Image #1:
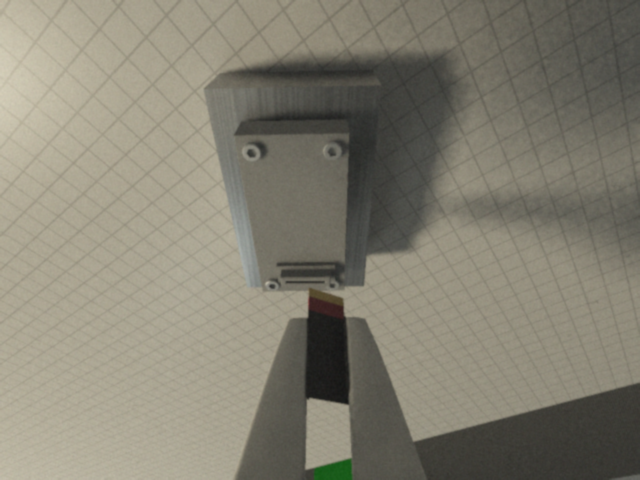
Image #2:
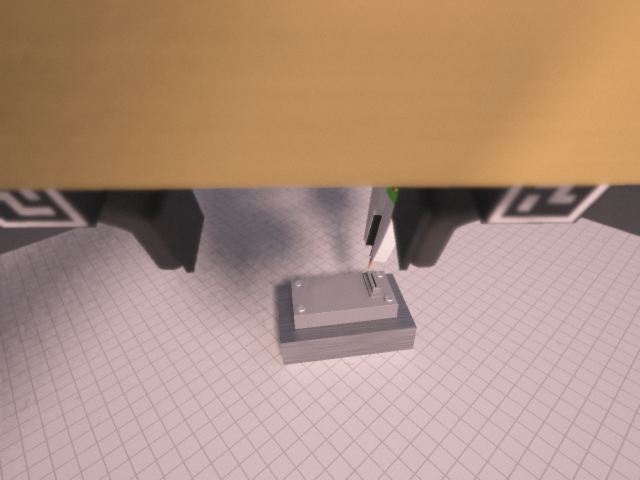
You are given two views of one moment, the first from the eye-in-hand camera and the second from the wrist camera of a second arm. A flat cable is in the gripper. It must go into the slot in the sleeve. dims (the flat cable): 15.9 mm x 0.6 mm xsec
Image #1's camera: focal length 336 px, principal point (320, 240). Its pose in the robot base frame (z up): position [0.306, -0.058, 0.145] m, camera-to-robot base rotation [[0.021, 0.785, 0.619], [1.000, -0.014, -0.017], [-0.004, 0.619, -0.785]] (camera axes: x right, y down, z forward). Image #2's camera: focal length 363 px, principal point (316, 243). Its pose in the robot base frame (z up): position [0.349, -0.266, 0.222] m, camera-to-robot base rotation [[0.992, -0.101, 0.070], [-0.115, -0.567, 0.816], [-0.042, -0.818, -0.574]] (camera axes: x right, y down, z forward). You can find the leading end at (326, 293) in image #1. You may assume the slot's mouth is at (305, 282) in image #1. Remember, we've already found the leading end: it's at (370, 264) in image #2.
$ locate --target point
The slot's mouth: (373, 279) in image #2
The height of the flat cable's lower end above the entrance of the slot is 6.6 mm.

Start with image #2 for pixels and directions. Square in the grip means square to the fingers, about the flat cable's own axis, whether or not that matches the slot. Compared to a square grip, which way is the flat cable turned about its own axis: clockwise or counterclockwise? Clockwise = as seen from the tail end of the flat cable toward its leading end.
Clockwise
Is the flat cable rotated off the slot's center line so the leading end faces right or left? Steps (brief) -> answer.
Leading end at (370, 264)
10 mm back along its center line: (373, 254)
If it were straight, that would be at (371, 254)
The difference has a component of 2.1 px right
At about 1.38 px/mm, that's 2.1 / 1.38 = 1.5 mm
Its tail end leans asin(1.5 / 10) = 9° that way, so its leading end points left
So: Left
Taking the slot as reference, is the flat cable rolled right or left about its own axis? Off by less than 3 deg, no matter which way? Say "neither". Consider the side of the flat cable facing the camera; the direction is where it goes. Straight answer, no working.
Left
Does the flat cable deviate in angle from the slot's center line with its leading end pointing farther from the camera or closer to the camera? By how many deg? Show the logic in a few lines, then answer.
Leading end at (370, 264)
10 mm back along its center line: (373, 254)
If it were straight, that would be at (371, 254)
The difference has a component of 0.3 px farther from the camera
At about 0.81 px/mm, that's 0.3 / 0.81 = 0.4 mm
Its tail end leans asin(0.4 / 10) = 2° that way, so its leading end points closer to the camera
So: Closer, 2 deg
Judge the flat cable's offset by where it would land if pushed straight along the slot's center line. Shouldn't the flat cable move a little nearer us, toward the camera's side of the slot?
Yes
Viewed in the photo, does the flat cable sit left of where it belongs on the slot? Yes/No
Yes
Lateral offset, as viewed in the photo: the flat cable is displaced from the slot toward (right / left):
Left
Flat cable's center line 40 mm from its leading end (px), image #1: (327, 397)
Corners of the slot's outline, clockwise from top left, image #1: (286, 281), (325, 281), (325, 283), (286, 283)
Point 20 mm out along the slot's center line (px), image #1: (303, 320)
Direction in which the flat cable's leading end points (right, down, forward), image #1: [0.00, -0.74, 0.68]
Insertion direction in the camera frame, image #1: [0.00, -0.62, 0.79]
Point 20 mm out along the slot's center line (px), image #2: (374, 257)
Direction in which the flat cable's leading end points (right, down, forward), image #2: [-0.12, 0.82, 0.56]
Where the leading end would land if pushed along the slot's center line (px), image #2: (370, 271)
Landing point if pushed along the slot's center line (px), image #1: (326, 281)
